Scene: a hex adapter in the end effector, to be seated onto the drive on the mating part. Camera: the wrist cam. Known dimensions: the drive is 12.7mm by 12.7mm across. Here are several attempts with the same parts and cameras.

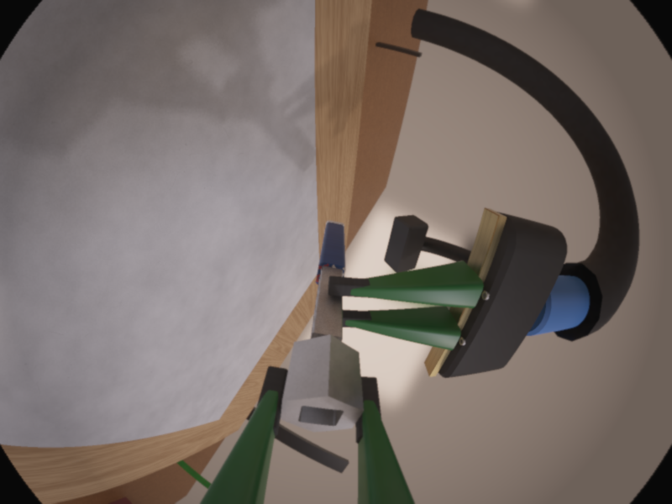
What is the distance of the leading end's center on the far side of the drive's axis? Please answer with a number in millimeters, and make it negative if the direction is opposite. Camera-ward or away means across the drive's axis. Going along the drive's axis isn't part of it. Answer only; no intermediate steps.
0
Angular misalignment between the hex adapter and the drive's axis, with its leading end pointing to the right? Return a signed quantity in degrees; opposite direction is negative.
0
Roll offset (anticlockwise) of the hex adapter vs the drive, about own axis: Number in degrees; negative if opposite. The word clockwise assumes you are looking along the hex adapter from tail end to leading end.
0
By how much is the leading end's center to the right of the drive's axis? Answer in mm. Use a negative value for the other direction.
0
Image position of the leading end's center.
x=323, y=358
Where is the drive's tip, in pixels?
x=325, y=345
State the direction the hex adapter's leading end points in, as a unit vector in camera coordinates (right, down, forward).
[0.01, -0.42, 0.91]

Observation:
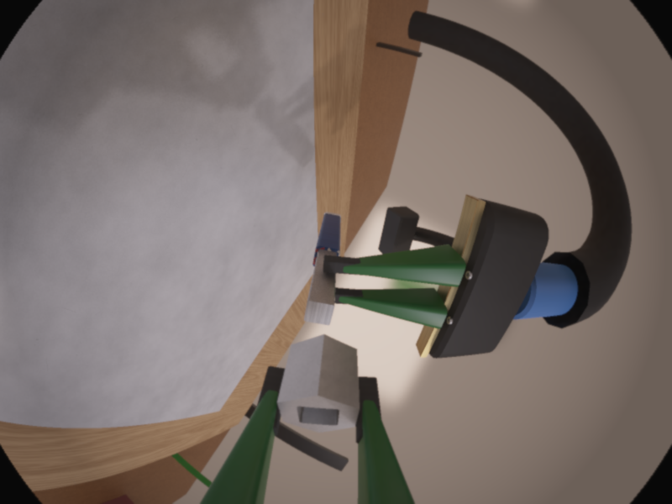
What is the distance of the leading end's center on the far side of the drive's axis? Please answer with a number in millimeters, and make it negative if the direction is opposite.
3
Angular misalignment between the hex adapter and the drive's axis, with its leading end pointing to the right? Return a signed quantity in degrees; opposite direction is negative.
1
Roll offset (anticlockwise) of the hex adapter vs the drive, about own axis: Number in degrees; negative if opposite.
9
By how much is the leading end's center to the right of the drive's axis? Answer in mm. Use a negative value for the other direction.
4
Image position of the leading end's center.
x=323, y=358
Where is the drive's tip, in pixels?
x=318, y=313
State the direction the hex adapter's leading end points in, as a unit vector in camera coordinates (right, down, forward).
[0.04, -0.42, 0.91]

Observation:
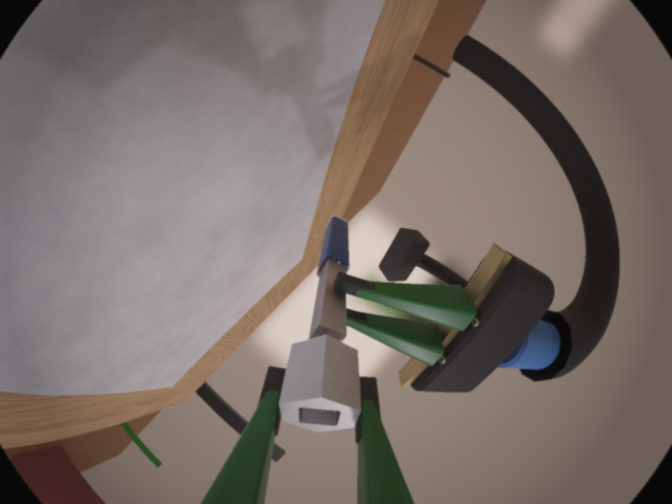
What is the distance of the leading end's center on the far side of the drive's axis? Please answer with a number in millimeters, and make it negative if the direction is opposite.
1
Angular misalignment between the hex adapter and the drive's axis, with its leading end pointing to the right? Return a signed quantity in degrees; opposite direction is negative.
-1
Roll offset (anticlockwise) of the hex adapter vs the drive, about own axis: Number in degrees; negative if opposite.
21
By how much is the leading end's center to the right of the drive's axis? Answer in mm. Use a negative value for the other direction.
-1
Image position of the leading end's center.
x=323, y=358
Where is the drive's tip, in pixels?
x=326, y=339
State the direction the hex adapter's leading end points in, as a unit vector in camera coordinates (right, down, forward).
[0.03, -0.44, 0.90]

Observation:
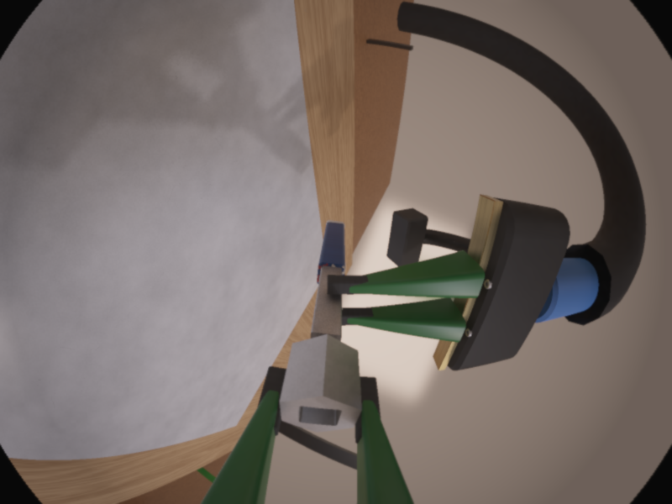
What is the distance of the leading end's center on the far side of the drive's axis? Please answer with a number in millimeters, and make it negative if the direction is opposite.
0
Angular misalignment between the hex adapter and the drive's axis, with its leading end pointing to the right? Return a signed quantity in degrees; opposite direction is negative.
0
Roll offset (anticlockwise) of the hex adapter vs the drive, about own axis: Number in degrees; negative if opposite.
0
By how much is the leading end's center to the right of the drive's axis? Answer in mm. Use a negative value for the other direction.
0
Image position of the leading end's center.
x=323, y=358
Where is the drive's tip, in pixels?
x=325, y=344
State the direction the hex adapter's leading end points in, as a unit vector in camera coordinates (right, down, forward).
[0.02, -0.42, 0.91]

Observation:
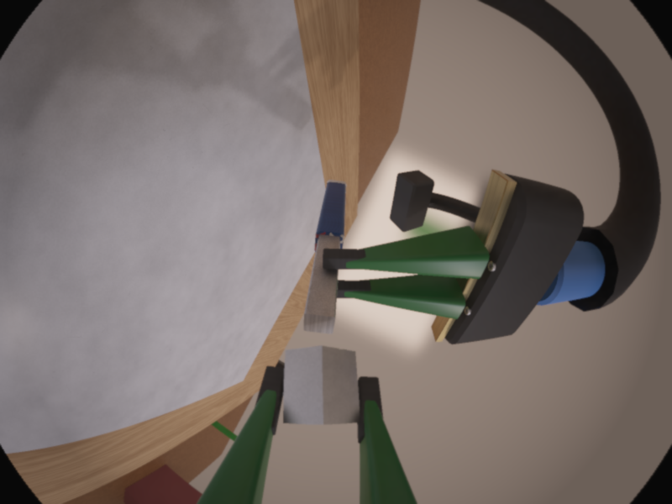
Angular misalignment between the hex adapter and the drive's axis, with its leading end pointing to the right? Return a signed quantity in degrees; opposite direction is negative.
-6
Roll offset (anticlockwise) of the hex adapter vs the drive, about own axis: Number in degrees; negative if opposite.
0
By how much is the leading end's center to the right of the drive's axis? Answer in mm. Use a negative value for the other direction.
2
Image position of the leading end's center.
x=319, y=355
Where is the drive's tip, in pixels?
x=318, y=324
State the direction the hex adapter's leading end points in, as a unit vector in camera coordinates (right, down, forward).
[-0.03, -0.77, 0.63]

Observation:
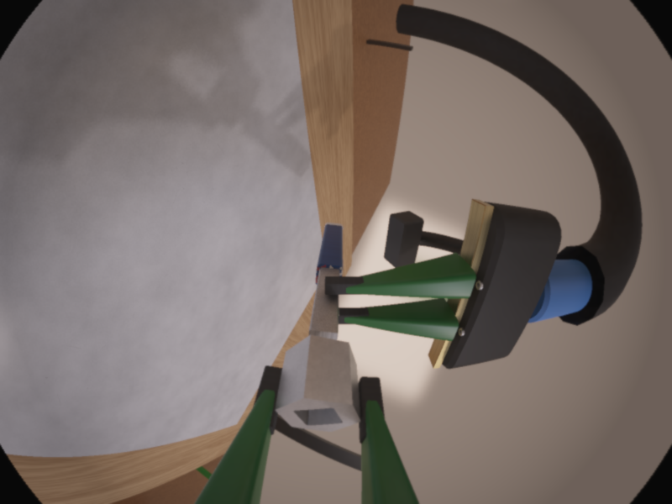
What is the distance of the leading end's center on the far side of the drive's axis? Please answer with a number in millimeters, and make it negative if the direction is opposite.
-4
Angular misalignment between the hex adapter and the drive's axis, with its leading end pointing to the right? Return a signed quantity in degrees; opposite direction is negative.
-2
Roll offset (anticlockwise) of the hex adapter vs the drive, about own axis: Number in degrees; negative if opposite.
21
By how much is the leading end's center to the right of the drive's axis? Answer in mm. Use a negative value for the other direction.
0
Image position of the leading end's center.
x=322, y=358
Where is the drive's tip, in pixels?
x=322, y=341
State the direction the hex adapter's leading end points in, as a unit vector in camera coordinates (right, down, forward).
[0.00, -0.45, 0.89]

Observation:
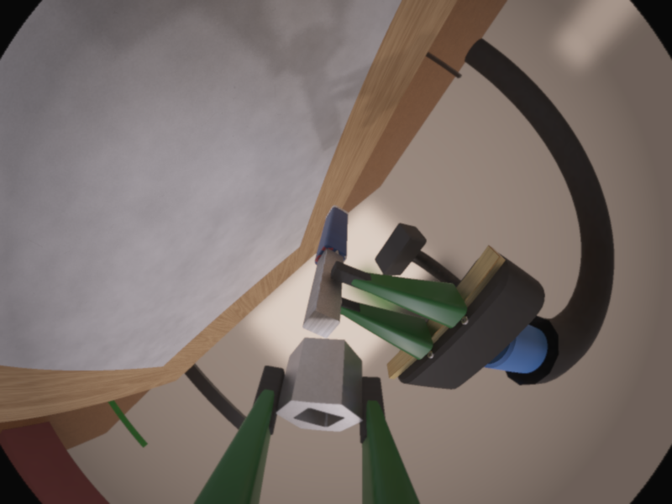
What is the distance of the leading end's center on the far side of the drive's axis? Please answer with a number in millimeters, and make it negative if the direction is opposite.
2
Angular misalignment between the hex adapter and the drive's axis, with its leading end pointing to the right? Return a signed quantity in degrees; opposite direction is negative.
0
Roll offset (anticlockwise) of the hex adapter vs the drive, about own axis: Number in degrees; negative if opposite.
0
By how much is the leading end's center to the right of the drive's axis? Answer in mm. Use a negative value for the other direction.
4
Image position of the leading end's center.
x=325, y=358
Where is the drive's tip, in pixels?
x=320, y=325
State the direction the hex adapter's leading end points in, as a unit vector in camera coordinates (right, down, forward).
[0.06, -0.47, 0.88]

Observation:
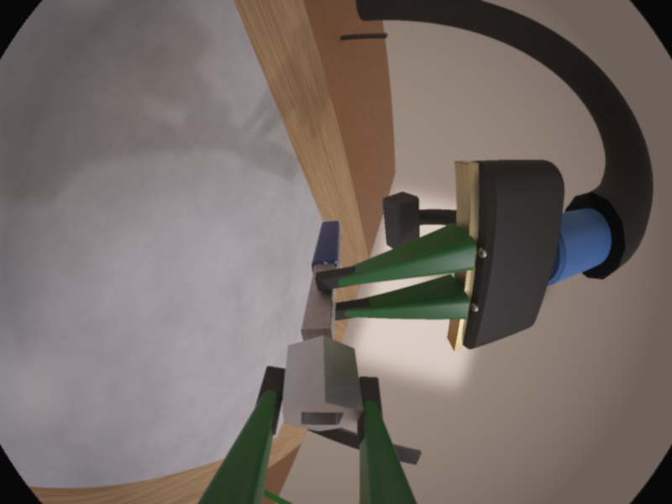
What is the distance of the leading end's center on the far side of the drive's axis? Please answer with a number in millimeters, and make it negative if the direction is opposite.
0
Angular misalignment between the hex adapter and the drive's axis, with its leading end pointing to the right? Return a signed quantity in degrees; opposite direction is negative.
-5
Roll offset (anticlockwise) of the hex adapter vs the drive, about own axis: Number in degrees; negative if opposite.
-12
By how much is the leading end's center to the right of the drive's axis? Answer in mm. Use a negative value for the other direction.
2
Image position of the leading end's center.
x=320, y=357
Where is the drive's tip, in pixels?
x=317, y=339
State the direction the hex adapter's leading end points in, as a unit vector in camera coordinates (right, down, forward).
[-0.05, -0.51, 0.86]
